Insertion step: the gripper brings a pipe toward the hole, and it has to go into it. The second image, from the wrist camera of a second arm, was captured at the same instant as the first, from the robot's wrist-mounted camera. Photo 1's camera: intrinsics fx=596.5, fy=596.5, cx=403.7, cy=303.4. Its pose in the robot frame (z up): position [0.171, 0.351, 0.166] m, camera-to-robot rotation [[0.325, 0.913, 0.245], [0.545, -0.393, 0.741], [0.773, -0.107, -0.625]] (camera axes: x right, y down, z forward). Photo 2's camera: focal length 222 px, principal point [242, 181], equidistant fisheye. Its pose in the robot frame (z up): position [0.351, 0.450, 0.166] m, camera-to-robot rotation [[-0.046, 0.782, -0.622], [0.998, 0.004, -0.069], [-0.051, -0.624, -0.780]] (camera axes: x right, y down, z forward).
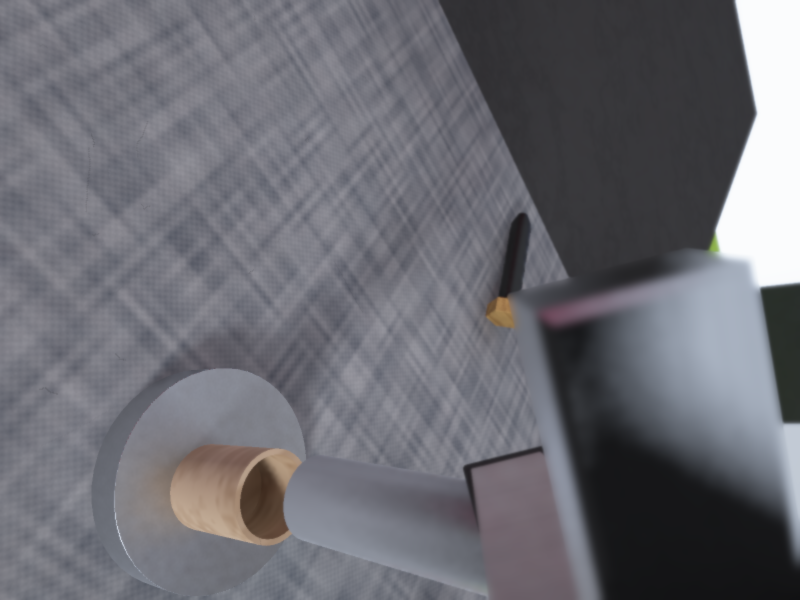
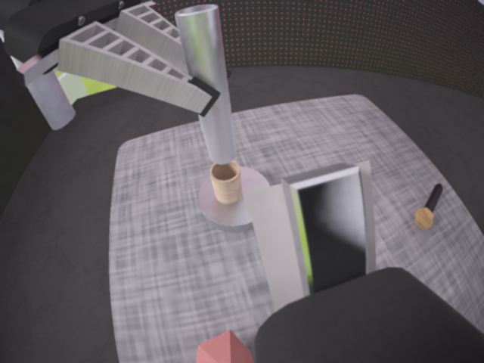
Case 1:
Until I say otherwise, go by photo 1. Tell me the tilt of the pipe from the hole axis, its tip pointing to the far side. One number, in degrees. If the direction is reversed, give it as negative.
-2
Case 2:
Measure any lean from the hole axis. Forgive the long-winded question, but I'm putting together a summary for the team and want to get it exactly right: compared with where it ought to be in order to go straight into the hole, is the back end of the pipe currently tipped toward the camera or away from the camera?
Away
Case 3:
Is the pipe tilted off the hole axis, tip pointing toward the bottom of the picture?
No
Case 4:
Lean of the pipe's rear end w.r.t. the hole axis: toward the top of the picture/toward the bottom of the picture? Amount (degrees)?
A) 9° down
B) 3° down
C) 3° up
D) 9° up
B
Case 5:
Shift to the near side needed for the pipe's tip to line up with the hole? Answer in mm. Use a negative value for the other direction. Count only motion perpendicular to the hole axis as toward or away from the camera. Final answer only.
-0.9
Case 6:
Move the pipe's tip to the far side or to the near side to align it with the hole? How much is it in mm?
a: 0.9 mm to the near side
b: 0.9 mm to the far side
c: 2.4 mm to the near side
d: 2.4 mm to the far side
b
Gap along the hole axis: 15.8 mm
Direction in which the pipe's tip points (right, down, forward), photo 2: [0.07, 0.57, 0.82]
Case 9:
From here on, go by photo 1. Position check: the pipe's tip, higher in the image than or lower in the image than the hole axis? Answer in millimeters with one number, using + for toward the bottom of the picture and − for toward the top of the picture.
-1.1
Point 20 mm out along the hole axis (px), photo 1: [329, 504]
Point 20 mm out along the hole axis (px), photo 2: [221, 150]
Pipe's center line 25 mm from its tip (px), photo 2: [217, 127]
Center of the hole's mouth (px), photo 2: [224, 170]
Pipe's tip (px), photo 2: [222, 153]
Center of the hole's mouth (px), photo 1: [274, 496]
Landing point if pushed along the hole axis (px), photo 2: [225, 168]
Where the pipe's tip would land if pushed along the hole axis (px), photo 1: [272, 491]
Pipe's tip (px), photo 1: [315, 497]
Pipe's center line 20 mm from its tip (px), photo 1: [380, 512]
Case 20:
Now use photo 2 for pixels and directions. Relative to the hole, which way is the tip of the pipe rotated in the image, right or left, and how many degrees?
Right, 2 degrees
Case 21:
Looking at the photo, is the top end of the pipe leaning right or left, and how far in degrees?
Left, 2°
